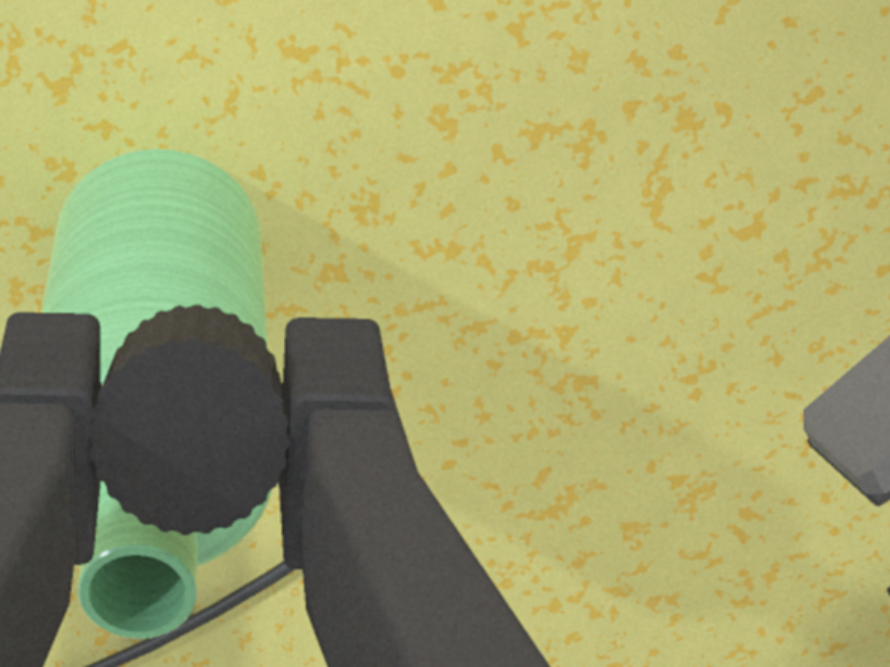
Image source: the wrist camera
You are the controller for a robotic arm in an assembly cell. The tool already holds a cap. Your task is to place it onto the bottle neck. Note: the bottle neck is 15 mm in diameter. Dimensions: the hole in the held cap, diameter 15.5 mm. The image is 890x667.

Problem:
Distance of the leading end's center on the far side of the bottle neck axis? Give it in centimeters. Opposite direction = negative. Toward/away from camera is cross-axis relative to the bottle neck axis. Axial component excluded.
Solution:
-3.3
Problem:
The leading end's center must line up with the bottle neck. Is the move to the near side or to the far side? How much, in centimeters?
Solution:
3.3 cm to the far side
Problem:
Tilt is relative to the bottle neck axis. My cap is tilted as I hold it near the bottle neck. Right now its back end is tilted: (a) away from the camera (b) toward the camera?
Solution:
b
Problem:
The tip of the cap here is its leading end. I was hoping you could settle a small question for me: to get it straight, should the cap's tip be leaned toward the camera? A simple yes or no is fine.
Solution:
Yes
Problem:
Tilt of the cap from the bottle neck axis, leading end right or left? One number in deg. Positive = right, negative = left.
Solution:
2
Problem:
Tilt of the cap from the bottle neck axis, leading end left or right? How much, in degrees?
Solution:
2° right
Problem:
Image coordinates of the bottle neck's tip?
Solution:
(137, 594)
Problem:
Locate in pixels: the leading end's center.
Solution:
(193, 390)
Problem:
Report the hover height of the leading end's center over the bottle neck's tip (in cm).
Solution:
0.5
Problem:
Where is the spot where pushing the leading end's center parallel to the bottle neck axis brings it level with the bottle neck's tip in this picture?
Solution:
(194, 368)
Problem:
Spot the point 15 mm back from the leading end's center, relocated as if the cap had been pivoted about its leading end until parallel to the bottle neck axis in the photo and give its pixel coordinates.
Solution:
(192, 465)
